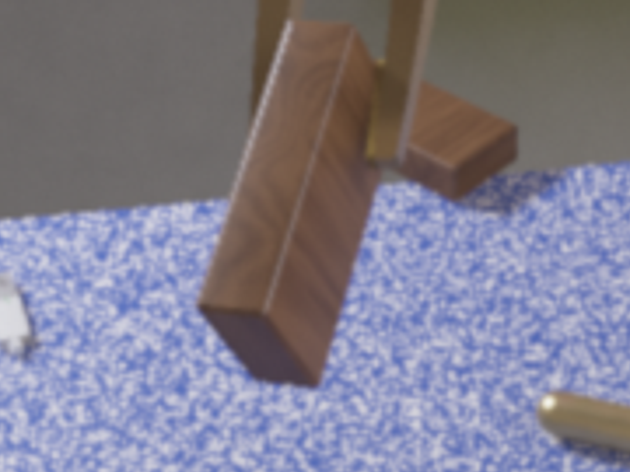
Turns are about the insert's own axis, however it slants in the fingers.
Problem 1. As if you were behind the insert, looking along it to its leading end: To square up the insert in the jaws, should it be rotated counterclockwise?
Yes
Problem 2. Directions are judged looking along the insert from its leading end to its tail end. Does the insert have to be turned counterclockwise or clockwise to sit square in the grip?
Clockwise
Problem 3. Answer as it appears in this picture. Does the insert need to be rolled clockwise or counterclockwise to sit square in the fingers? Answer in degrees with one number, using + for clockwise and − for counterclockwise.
8
